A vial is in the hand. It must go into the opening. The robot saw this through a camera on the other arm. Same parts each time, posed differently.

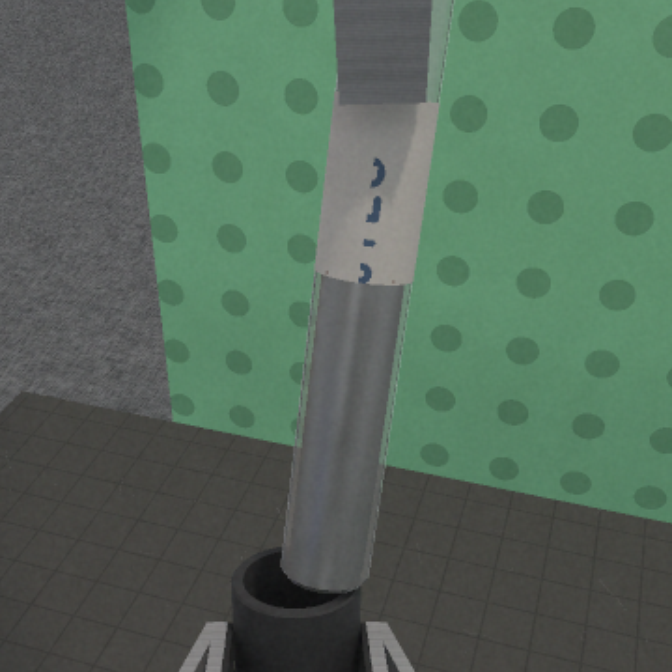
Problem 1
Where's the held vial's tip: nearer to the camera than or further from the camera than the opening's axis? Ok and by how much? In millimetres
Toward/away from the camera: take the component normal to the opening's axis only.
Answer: Nearer, 0.4 mm
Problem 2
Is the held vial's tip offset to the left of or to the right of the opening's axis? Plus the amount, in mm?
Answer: Right, 4.8 mm
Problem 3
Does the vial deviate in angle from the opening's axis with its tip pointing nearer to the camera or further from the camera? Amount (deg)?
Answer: Nearer, 5 degrees
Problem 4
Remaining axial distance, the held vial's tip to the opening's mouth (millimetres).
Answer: 1.1 mm

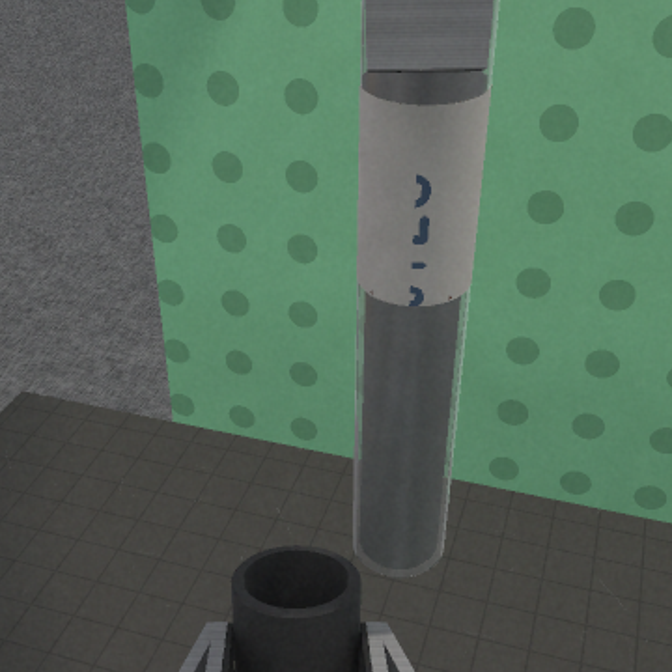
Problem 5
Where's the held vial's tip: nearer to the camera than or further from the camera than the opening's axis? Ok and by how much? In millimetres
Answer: Nearer, 1.0 mm
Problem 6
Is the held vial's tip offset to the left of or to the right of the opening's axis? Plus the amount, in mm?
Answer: Right, 16.8 mm
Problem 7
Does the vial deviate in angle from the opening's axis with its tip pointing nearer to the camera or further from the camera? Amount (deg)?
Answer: Further, 15 degrees
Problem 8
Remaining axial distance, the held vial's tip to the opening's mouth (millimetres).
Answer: 6.9 mm

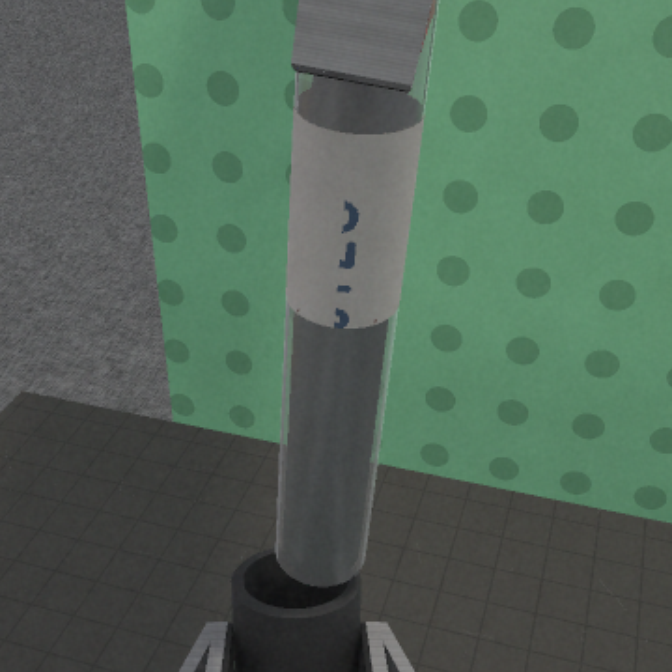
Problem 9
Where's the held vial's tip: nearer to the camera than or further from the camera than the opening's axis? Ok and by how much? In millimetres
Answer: Nearer, 1.1 mm
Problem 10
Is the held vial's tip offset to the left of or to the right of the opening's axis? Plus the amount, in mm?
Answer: Right, 4.1 mm
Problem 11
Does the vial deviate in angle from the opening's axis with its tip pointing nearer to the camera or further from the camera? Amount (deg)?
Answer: Further, 17 degrees
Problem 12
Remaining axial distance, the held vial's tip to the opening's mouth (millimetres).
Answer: 5.0 mm

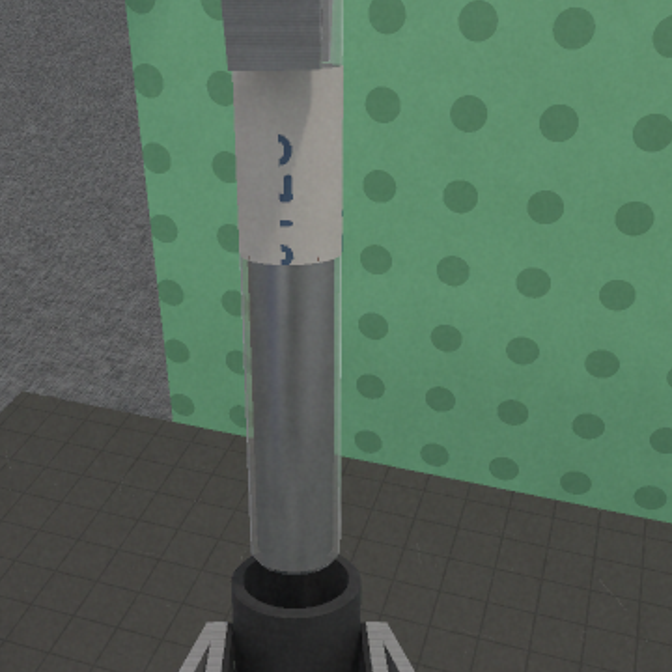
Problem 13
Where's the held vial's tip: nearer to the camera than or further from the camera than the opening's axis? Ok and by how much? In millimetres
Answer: 0.0 mm
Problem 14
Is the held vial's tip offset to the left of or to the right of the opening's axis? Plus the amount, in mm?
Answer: 0.0 mm
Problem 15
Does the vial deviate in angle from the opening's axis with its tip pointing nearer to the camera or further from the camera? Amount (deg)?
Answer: 0 degrees
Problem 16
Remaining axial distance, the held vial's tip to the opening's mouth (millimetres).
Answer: 4.9 mm

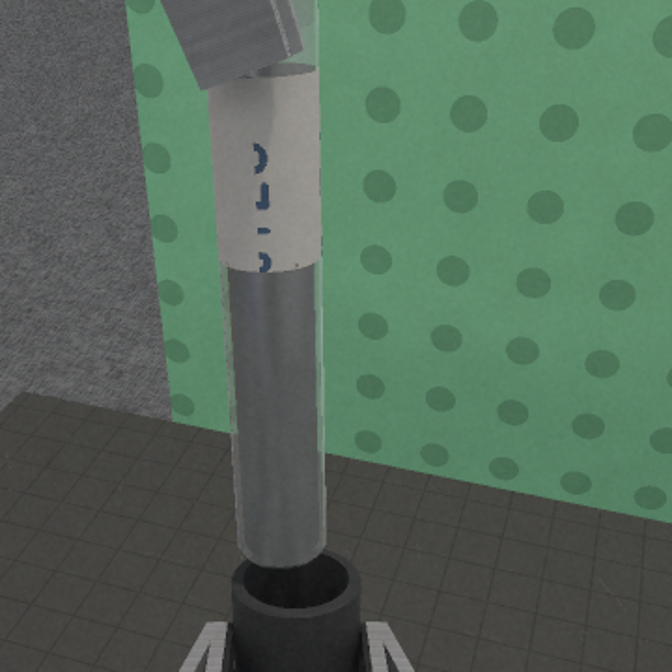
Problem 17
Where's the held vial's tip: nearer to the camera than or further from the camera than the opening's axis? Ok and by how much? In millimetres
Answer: Further, 2.4 mm
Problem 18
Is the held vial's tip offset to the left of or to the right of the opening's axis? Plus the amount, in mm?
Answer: Left, 2.2 mm
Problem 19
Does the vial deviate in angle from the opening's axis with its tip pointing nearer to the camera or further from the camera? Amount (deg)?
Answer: Further, 4 degrees
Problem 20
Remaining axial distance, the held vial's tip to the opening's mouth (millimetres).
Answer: 4.9 mm

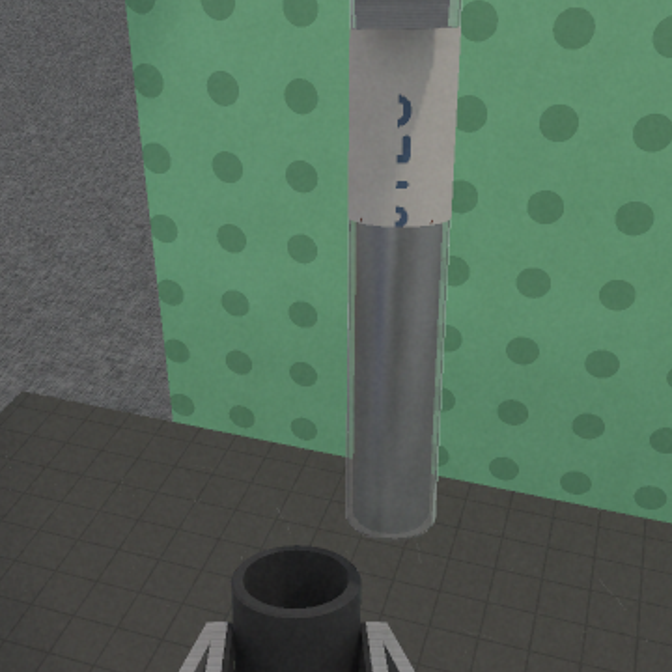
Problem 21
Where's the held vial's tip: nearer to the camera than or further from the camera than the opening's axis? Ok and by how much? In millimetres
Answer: Further, 3.2 mm
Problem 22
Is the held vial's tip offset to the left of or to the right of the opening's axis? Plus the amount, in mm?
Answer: Right, 15.7 mm
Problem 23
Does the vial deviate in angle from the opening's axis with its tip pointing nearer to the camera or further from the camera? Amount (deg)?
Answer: 0 degrees
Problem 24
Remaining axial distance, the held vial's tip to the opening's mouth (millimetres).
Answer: 9.4 mm
